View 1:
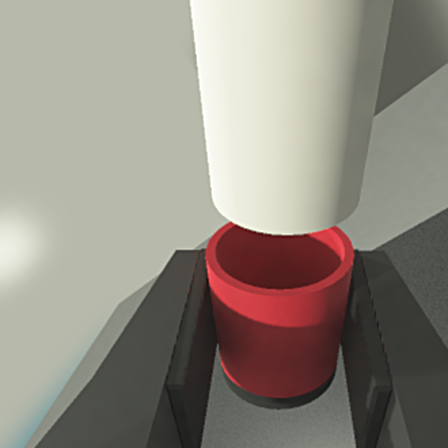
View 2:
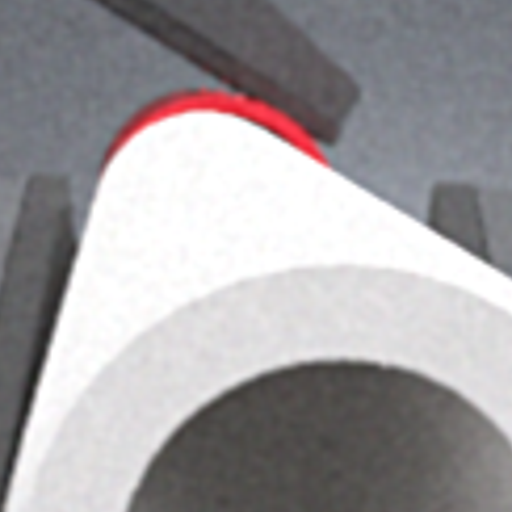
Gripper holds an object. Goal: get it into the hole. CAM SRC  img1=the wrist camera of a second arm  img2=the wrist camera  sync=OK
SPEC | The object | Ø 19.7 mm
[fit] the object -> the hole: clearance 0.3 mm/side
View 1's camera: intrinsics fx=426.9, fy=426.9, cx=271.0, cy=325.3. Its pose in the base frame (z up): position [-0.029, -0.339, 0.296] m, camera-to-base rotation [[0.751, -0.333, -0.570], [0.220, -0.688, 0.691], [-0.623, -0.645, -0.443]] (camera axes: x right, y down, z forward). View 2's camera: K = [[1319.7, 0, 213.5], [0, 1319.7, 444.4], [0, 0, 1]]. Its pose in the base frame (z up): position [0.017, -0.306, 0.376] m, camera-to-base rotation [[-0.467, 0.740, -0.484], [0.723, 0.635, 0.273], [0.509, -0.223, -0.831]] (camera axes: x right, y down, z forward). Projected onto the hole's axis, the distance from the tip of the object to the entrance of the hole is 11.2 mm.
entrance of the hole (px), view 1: (279, 248)
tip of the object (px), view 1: (285, 191)
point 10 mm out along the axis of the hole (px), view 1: (280, 189)
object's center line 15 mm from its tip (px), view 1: (289, 66)
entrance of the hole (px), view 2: (222, 220)
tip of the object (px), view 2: (202, 227)
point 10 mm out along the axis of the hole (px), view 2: (233, 235)
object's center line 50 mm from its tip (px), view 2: (245, 341)
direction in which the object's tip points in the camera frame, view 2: [-0.06, -0.28, 0.96]
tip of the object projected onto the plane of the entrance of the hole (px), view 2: (192, 211)
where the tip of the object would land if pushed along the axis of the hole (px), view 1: (284, 259)

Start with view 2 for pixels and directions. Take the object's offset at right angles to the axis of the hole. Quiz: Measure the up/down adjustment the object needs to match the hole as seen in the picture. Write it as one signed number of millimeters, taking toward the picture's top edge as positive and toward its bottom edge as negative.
-0.9 mm

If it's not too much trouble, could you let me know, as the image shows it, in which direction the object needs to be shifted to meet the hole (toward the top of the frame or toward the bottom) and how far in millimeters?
Toward the bottom of the frame, 0.9 mm

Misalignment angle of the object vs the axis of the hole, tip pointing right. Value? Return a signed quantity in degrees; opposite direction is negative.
3

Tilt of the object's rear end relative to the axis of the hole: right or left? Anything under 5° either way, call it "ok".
ok

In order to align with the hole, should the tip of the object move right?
yes

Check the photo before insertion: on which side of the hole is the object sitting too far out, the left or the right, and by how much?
The left, 3.0 mm

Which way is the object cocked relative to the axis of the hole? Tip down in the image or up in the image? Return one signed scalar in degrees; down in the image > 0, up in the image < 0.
1
